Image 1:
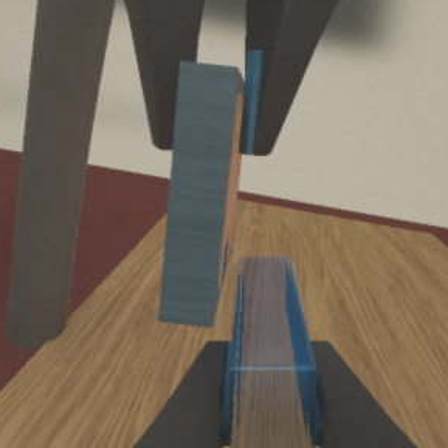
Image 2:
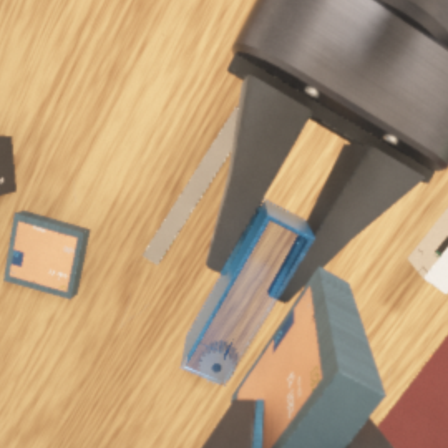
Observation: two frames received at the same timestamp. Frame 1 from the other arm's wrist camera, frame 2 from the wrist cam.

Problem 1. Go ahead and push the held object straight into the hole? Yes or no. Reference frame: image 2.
No. Swing the held object's rear end 6° right, pivoting on its leading end. Move the held object 14.3 mm left and 14.8 mm closer to the camera. Then guide it straight in.

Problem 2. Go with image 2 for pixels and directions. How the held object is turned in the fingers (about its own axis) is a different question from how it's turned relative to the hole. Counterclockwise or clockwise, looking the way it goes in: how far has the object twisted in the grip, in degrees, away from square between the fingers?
clockwise, 30 degrees

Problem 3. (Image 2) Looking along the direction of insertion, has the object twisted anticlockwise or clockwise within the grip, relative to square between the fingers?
clockwise
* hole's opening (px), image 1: (267, 296)
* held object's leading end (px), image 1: (204, 276)
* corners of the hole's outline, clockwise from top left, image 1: (244, 257), (286, 257), (308, 363), (237, 363)
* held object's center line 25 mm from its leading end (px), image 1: (211, 199)
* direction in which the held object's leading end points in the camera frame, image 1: [-0.10, 0.99, 0.10]
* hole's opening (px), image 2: (245, 306)
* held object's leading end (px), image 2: (288, 341)
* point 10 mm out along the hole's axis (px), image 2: (246, 319)
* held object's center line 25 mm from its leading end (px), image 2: (288, 382)
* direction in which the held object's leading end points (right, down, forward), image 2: [0.01, -0.28, 0.96]
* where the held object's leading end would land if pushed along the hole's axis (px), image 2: (286, 333)
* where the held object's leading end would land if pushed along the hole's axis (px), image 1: (204, 291)

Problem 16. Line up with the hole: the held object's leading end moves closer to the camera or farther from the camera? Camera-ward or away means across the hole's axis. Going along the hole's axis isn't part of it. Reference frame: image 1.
closer

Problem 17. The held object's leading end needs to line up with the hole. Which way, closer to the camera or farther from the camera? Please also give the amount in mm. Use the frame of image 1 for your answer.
4.5 mm closer
